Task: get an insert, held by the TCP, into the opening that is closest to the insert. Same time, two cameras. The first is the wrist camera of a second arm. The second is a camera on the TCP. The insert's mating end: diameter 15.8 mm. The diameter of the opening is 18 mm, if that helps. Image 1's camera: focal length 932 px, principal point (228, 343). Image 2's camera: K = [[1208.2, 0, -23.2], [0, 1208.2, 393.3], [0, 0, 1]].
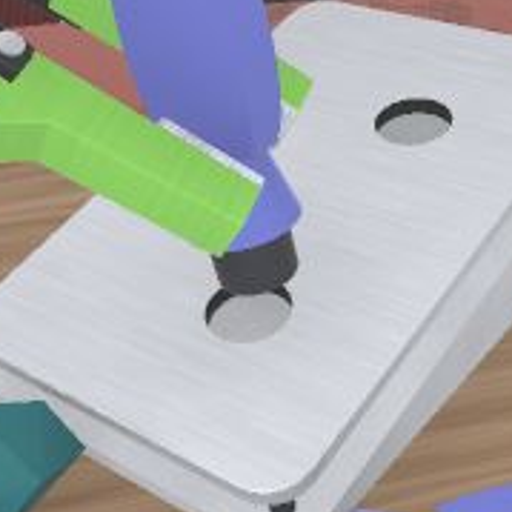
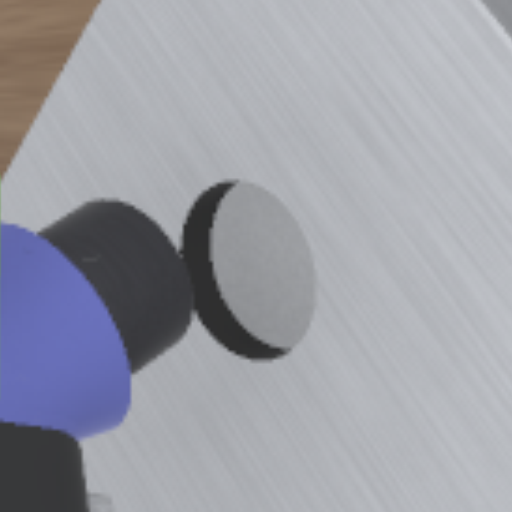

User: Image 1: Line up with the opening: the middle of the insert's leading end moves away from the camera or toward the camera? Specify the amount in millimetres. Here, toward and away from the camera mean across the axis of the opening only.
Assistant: Away, 2.1 mm
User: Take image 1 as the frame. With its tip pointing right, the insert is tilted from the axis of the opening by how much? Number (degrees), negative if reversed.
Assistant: 2.1
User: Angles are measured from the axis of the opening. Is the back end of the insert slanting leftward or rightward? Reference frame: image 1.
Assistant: It slants leftward.
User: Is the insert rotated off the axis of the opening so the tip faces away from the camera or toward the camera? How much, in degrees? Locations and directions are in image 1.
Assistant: Toward, 14.1 degrees
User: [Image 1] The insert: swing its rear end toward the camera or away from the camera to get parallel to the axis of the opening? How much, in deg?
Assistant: Toward, 14.1 degrees
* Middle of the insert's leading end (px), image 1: (259, 273)
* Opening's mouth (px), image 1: (248, 309)
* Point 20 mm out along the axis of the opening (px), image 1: (230, 236)
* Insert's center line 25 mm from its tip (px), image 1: (226, 154)
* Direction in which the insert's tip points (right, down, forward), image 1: [0.25, 0.80, 0.55]
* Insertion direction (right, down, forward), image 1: [0.18, 0.65, 0.74]
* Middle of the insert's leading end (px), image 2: (134, 271)
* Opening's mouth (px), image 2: (244, 272)
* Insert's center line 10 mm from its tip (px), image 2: (57, 322)
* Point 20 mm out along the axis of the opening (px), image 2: (84, 324)
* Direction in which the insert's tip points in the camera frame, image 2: [0.75, -0.51, 0.42]
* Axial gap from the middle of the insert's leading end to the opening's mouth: 10.8 mm
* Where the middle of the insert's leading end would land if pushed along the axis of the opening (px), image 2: (216, 246)
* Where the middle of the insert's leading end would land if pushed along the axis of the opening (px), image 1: (267, 312)
